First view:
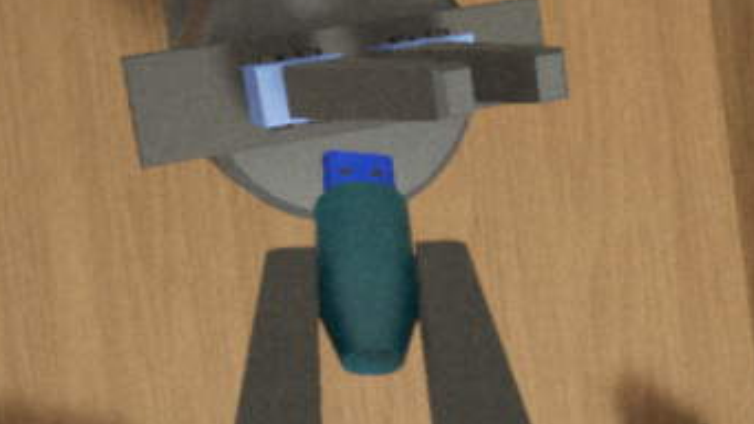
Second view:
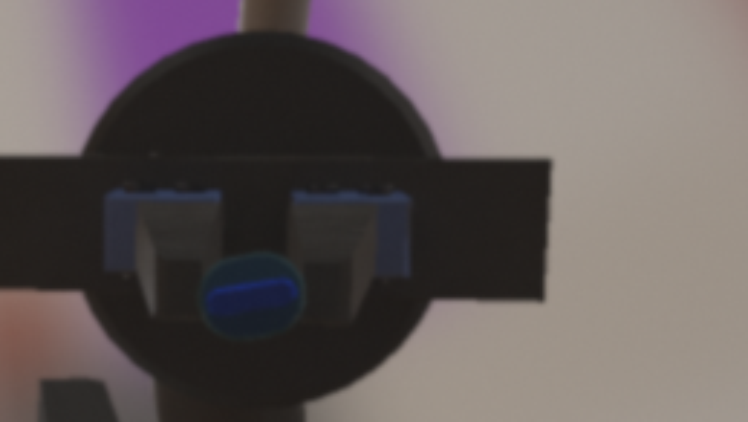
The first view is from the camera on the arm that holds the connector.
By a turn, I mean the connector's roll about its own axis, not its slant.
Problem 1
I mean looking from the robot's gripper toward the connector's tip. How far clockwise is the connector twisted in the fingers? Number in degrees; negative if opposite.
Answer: 11
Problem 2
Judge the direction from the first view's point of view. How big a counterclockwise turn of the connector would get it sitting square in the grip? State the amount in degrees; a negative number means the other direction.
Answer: 11
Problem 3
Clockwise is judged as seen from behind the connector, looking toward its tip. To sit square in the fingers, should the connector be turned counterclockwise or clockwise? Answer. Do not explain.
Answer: Counterclockwise
